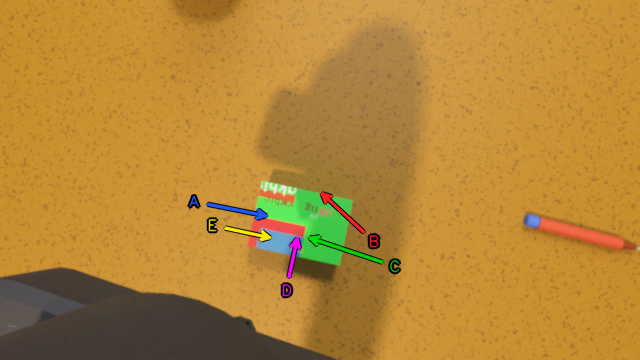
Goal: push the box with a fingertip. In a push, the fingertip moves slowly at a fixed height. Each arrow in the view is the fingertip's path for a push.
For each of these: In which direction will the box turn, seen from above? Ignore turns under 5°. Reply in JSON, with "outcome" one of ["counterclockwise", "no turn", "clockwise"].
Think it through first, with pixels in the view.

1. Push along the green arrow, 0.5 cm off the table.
Center of mass: (301, 222)
Path: (381, 261) to (310, 238)
Looking along the push, its line passes 1.0 cm left of the center of mass.
Pushing on the left turns it clockwise.
Answer: {"outcome": "clockwise"}
